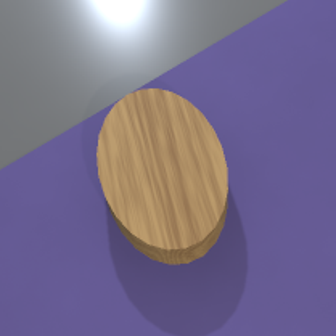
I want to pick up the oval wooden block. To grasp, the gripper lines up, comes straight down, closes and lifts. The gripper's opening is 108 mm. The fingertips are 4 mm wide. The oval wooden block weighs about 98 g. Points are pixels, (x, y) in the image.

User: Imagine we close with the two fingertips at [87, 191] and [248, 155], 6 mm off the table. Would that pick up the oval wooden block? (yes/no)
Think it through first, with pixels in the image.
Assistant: Way in: clear.
The fingers overlap it by 15 mm from their tips.
Width at the pads: 79 mm
Once gripped, the pads press on it head-on.
Weight: about 98 g
Center of mass: [163, 170], 0 mm horizontally from the middle of where it's gripped
The pads can hold that.
Answer: yes
